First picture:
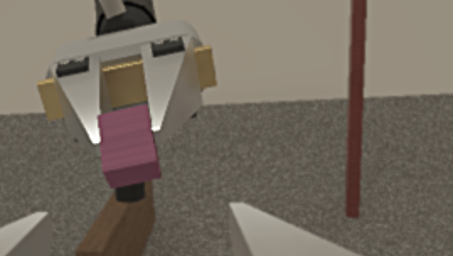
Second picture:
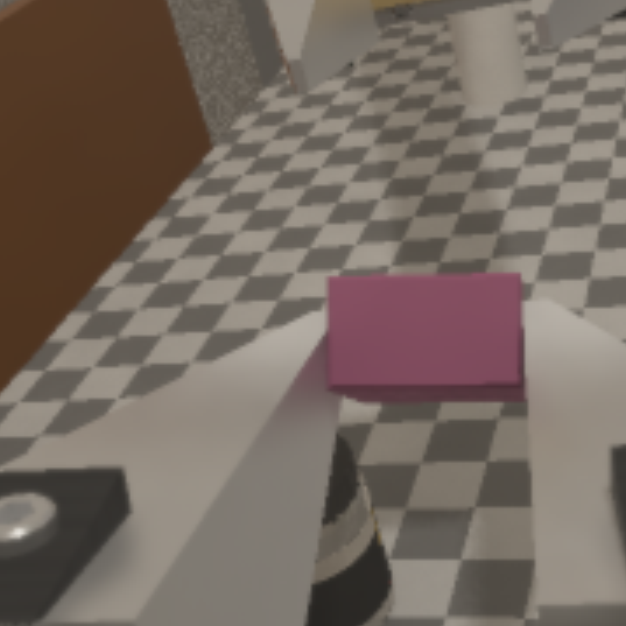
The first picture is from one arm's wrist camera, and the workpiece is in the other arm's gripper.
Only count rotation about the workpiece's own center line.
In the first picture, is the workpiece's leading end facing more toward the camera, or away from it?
Toward
